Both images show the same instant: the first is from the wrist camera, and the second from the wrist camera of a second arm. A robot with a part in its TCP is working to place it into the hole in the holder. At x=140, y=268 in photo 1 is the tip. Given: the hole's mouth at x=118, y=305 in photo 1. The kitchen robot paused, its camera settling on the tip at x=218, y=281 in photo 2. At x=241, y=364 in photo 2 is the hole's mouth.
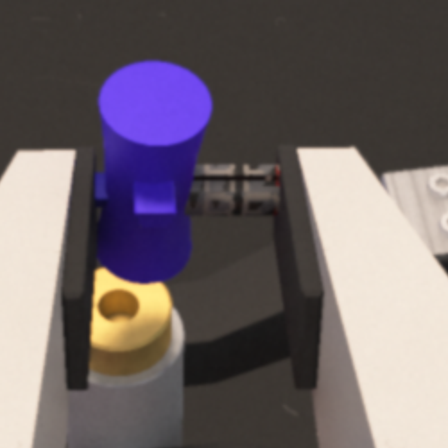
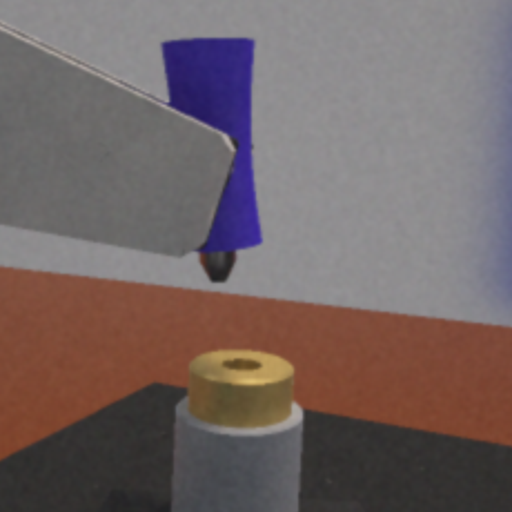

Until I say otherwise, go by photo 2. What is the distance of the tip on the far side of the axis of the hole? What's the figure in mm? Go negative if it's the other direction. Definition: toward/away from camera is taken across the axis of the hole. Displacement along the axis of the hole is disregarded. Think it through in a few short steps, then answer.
Photo 2: tip at x=218, y=281, hole at x=241, y=364
Photo 1: tip at x=140, y=268, hole at x=118, y=305
Let g be the gap along the axis, d the offset away from photo 2's camera, and s the offset to the right in photo 2
s ≈ -3.5 mm
In photo 2 it looks 10.1 mm out along the axis: 0.96 g + 0.29 d + 0.01 s = 10.1
In photo 1 it looks 2.9 mm across the axis (right is positive): -1.0 d - 0.03 s = 2.9
Solving: g = 11.4 mm, d = -2.8 mm
So: -2.8
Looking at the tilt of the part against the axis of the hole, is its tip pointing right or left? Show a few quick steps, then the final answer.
Tip at x=218, y=281
20 mm back along its center line: x=211, y=122
If it were straight, that would be at x=226, y=122
The difference has a component of 14.4 px left
At about 8.09 px/mm, that's 14.4 / 8.09 = 1.8 mm
Its rear end leans asin(1.8 / 20) = 5° that way, so its tip points right
So: right
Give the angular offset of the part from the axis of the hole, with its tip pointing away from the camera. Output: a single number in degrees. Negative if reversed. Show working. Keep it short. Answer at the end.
If it were straight, the part would be seen about 80° from end-on
It's seen about 76° from end-on
Its rear end leans 80 - 76 = 4° closer to the camera, so its tip points farther from the camera
So: +4
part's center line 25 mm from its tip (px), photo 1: x=152, y=132
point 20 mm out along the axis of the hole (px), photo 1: x=113, y=200
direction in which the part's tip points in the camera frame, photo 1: [-0.05, 0.61, 0.79]
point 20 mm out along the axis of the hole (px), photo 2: x=249, y=212
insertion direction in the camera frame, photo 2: [-0.05, 1.00, 0.07]
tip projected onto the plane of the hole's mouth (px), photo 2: x=214, y=369
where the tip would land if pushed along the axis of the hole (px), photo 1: x=142, y=325
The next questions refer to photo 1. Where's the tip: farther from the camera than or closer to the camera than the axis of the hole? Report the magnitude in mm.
closer, 3.3 mm
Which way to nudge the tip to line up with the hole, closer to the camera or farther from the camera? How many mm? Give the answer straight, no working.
farther, 3.3 mm
